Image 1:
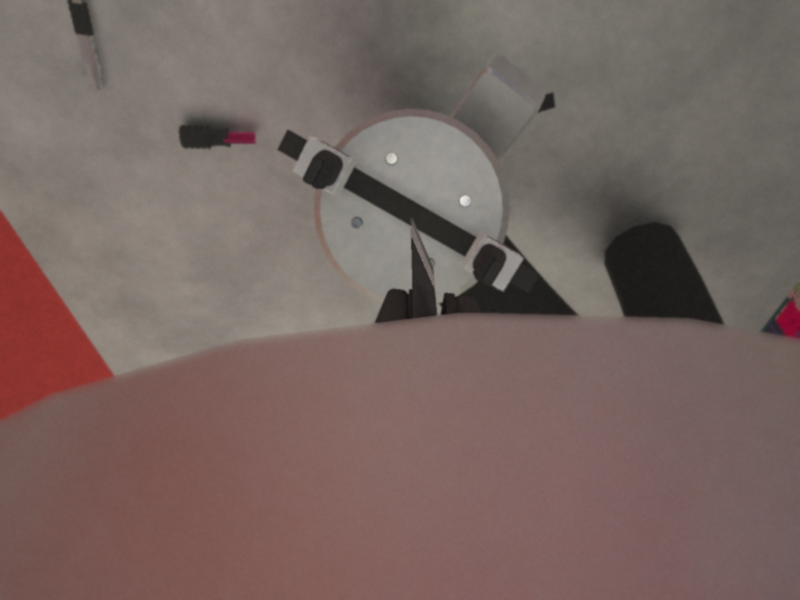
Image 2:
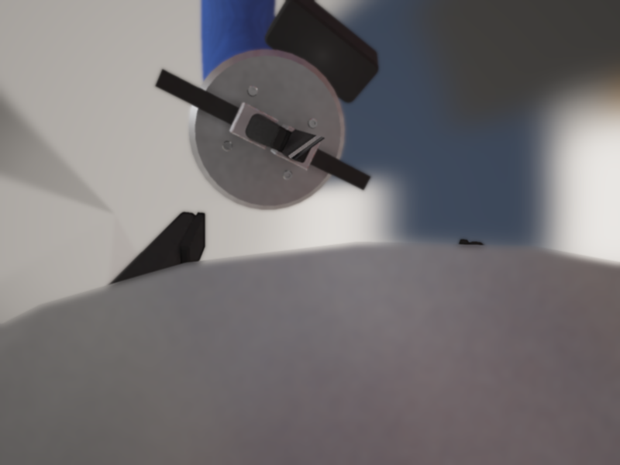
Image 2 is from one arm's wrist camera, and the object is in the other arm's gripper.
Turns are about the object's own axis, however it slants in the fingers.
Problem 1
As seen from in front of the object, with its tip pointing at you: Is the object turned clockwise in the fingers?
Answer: Yes
